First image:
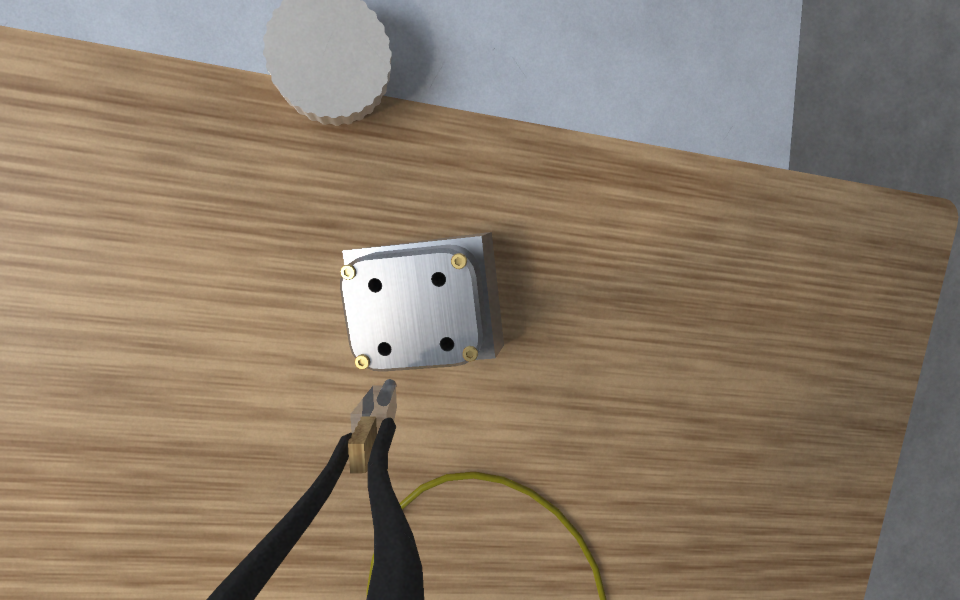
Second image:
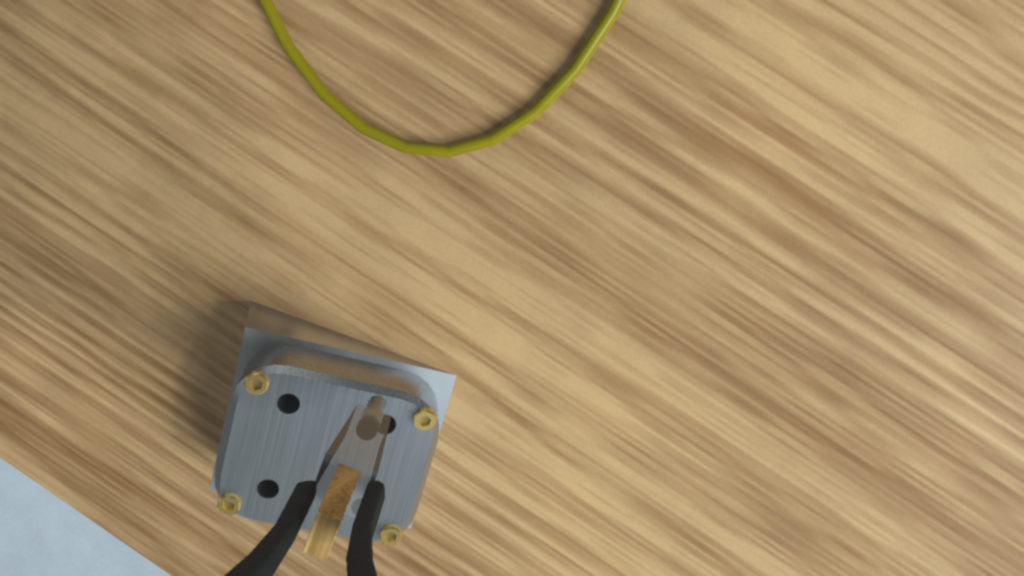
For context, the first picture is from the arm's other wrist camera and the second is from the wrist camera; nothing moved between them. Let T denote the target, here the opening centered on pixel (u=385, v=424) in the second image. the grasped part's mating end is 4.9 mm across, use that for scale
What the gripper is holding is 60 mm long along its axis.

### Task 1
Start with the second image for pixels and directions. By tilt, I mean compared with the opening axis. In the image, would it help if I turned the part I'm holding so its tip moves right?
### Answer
No

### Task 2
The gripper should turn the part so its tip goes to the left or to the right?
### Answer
So the tip goes to the left.

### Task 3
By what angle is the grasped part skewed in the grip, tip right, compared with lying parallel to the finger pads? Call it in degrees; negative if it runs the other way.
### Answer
1

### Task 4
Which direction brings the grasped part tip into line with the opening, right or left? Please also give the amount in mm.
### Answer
Right, 2 mm

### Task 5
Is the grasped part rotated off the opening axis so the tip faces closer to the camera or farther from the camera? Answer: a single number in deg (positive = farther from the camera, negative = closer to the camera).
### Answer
2

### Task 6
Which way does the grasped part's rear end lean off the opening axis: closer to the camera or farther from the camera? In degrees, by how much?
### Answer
Closer, 2°

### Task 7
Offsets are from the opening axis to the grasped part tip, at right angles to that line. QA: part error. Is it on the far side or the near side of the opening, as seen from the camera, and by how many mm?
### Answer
Near side, 12 mm

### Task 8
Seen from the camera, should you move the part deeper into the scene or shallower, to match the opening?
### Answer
Deeper
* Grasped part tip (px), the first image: (390, 385)
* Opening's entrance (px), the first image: (384, 349)
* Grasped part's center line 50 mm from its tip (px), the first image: (364, 442)
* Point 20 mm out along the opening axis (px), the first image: (368, 364)
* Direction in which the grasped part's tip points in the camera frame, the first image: [0.00, -0.19, 0.98]
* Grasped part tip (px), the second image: (377, 404)
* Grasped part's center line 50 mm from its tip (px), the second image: (334, 507)
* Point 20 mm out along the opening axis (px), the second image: (382, 462)
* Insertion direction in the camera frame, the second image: [-0.10, -0.32, 0.94]
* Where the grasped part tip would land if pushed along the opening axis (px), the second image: (379, 383)
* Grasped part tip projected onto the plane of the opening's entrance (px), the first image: (398, 374)

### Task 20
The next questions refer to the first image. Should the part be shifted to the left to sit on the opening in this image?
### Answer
Yes
